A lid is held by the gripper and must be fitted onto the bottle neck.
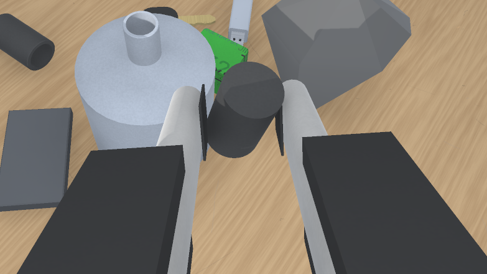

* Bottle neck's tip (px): [140, 23]
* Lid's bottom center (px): [232, 132]
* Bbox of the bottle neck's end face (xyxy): [122, 10, 158, 37]
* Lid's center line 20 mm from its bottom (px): [244, 106]
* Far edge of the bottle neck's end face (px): [141, 10]
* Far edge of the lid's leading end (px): [230, 107]
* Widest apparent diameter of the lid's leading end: 56 px
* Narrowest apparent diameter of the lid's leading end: 49 px
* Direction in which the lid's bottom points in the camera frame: [-0.25, 0.47, 0.84]
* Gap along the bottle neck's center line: 3.4 mm
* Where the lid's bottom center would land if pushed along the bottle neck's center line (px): [231, 137]
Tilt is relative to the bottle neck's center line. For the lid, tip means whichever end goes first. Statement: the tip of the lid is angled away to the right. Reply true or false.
false
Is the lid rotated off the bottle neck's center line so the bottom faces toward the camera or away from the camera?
Away
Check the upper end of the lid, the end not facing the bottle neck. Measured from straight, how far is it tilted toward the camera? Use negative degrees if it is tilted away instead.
5°
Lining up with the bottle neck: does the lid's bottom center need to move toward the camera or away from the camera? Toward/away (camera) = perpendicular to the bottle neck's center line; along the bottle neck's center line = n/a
Away
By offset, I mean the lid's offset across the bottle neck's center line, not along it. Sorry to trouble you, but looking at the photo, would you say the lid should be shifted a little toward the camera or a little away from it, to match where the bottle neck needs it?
away
